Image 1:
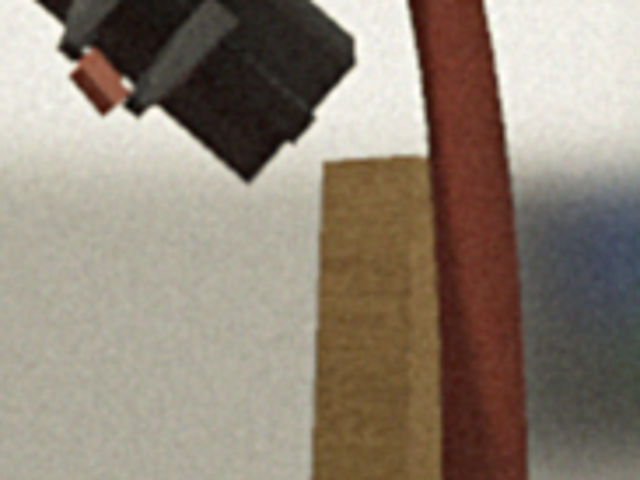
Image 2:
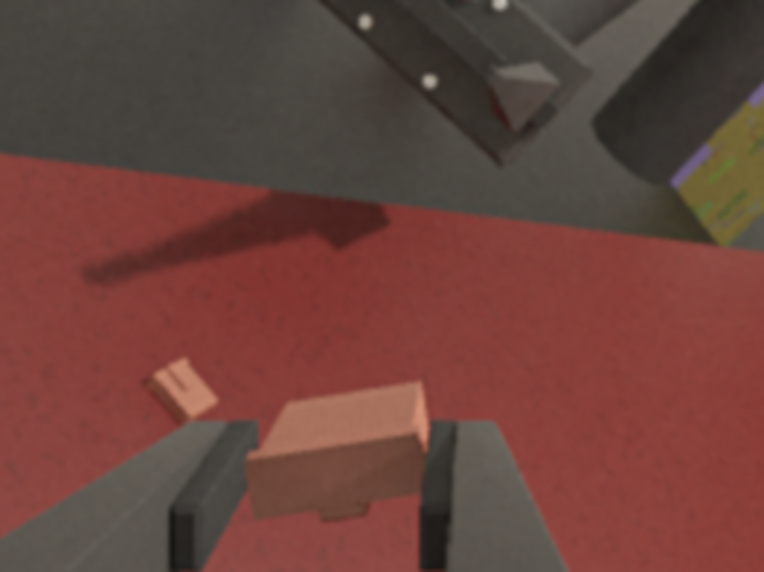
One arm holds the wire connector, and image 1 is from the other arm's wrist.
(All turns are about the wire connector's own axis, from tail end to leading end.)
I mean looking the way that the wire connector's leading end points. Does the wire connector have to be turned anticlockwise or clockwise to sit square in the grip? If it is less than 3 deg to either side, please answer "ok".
clockwise
